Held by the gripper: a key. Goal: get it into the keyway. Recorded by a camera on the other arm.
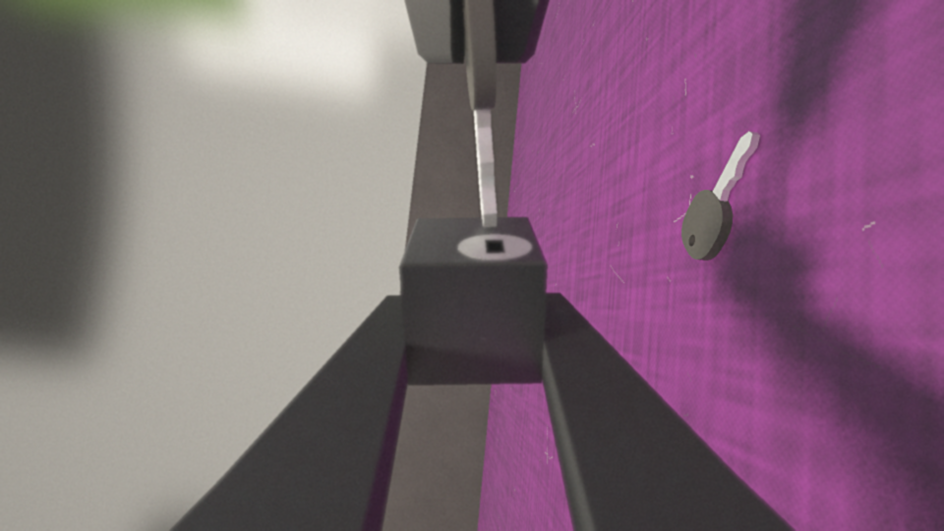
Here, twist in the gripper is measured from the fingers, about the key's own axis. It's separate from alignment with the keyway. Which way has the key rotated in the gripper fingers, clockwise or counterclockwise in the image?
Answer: Counterclockwise
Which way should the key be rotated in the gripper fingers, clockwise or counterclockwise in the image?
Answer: Clockwise
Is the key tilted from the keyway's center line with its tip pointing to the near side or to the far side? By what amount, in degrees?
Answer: Far side, 1°
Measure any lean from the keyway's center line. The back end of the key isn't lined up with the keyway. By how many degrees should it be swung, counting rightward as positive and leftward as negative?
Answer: +3°
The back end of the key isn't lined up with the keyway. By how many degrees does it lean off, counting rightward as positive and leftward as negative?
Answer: -3°
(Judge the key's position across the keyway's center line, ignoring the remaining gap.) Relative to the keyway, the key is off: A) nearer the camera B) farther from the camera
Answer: B
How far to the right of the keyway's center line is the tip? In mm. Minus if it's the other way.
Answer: -1
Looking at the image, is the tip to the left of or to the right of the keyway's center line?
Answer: Left
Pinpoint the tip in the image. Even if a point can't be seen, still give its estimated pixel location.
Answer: (489, 225)
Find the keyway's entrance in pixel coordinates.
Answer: (494, 246)
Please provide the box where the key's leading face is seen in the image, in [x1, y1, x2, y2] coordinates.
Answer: [483, 223, 496, 227]
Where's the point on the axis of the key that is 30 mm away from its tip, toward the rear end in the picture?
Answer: (478, 52)
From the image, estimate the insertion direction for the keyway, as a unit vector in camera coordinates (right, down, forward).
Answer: [0.02, 0.93, 0.37]
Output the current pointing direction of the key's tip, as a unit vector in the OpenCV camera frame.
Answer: [0.08, 0.92, 0.39]
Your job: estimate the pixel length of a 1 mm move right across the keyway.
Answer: 6.0
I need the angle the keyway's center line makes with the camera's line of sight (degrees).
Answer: 70°
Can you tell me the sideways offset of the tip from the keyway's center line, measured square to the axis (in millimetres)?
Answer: 11 mm
